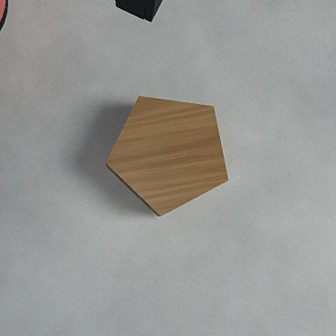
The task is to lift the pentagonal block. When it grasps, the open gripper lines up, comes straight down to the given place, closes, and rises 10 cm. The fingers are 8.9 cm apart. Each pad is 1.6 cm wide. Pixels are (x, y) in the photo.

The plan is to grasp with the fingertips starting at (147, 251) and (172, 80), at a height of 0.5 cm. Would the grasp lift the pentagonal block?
Yes
